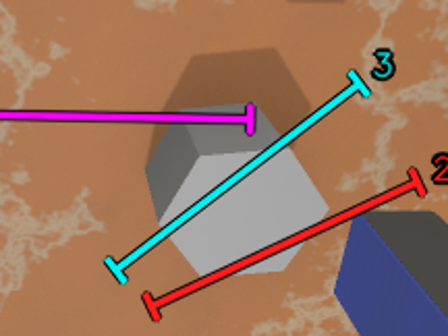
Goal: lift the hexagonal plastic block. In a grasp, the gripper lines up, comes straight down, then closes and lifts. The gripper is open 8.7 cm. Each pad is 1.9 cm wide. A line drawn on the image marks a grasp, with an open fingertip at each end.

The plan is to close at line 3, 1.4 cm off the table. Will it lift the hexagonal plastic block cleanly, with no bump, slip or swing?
Yes
